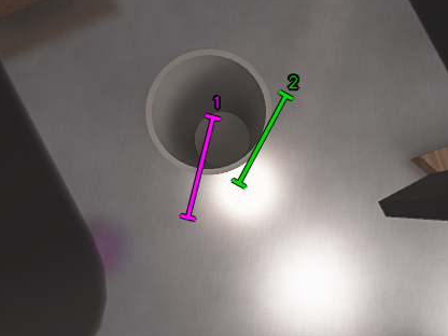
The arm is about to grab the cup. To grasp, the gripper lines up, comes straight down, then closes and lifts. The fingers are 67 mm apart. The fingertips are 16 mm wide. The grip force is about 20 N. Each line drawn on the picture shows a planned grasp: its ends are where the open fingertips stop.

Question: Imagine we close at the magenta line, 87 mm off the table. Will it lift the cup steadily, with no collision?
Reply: Yes.
